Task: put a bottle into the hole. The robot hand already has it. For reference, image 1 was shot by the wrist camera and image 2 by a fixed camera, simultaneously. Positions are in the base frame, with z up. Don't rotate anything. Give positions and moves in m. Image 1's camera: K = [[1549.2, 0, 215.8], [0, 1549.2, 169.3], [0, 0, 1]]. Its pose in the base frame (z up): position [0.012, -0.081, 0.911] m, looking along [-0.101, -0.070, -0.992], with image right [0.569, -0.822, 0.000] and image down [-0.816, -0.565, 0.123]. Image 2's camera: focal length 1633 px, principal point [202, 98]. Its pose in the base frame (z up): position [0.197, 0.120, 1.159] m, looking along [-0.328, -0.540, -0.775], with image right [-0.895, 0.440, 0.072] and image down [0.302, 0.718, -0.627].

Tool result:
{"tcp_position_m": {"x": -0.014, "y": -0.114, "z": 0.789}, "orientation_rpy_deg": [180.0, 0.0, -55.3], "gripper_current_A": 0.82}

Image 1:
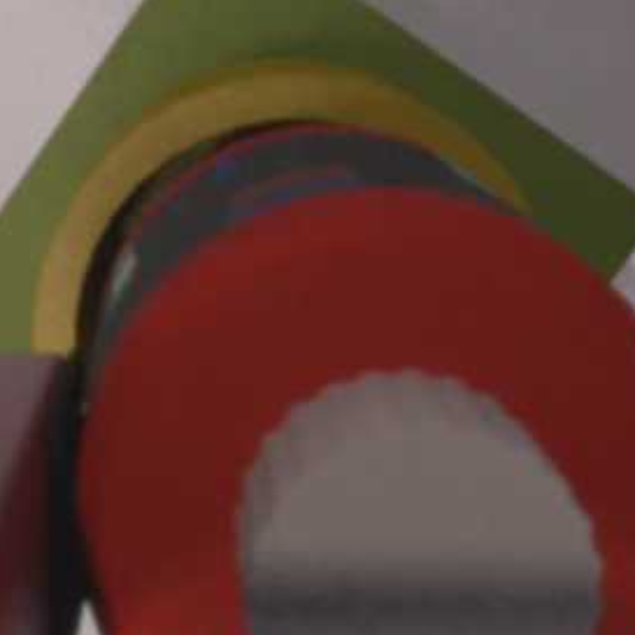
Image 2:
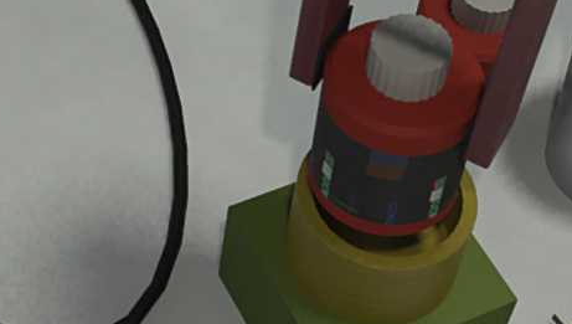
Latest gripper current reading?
0.82 A
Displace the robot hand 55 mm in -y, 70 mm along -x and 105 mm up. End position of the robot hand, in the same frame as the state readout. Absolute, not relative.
{"x": -0.084, "y": -0.169, "z": 0.894}
